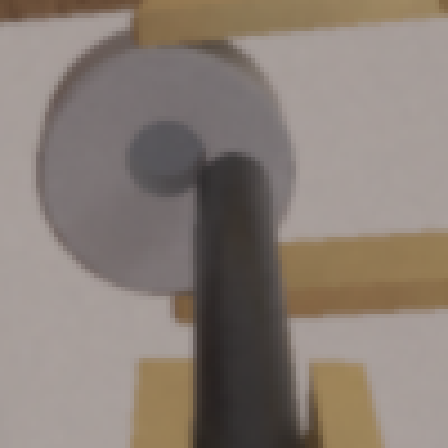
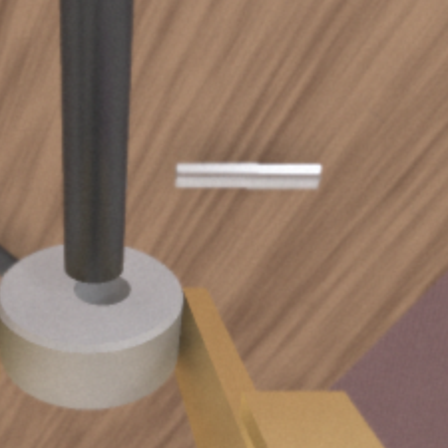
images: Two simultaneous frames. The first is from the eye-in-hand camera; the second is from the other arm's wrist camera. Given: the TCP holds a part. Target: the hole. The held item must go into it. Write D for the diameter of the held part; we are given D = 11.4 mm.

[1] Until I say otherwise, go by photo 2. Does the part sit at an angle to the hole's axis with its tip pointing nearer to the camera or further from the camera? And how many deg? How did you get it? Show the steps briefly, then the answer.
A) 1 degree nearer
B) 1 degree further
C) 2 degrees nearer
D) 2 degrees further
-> If it were straight, the part would be seen about 57° from end-on
It's seen about 59° from end-on
Its back end leans 59 - 57 = 2° further from the camera, so its tip points nearer to the camera
Answer: C

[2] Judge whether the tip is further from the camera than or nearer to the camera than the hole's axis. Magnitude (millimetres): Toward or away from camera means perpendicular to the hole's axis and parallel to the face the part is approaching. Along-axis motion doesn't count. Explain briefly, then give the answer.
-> Photo 2: tip at (93, 267), hole at (102, 288)
Photo 1: tip at (233, 190), hole at (166, 159)
Let g be the gap along the axis, d the offset away from photo 2's camera, and s the offset to the right in photo 2
s ≈ -1.7 mm
In photo 2 it looks 4.0 mm out along the axis: 0.82 g + 0.57 d = 4.0
In photo 1 it looks 9.6 mm across the axis (right is positive): -1.0 d - 0.05 s = 9.6
Solving: g = 11.5 mm, d = -9.5 mm
Answer: Nearer, 9.5 mm

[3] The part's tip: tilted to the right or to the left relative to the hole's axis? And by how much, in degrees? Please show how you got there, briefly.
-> Tip at (93, 267)
30 mm back along its center line: (95, 112)
If it were straight, that would be at (93, 114)
The difference has a component of 1.6 px to the right
At about 6.08 px/mm, that's 1.6 / 6.08 = 0.3 mm
Its back end leans asin(0.3 / 30) = 1° that way, so its tip points to the left
Answer: Left, 1 degree
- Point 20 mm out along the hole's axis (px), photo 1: (168, 204)
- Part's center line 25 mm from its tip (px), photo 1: (236, 253)
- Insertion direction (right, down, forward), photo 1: [-0.02, -0.47, 0.88]
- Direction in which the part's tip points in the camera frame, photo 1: [0.01, -0.46, 0.89]
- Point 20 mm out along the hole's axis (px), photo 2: (103, 204)
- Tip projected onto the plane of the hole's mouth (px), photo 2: (93, 315)
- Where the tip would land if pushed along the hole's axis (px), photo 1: (229, 165)

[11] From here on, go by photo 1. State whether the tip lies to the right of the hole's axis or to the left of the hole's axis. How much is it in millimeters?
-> Right, 9.5 mm

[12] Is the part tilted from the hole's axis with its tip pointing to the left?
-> No

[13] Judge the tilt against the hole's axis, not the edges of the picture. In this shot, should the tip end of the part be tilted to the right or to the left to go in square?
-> It should be tilted to the left.
